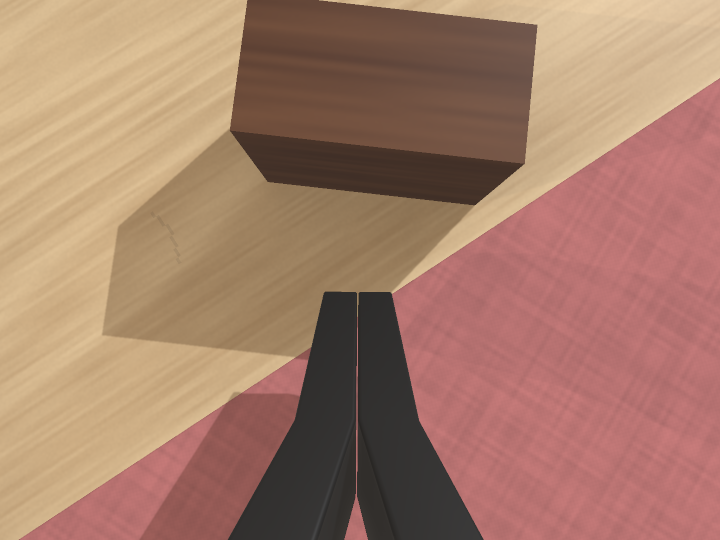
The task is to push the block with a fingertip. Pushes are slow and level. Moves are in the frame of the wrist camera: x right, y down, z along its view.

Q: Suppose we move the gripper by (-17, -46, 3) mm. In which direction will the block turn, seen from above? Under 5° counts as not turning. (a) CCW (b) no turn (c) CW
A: c

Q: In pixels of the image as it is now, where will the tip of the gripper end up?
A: (266, 83)

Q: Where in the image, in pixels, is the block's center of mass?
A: (380, 116)
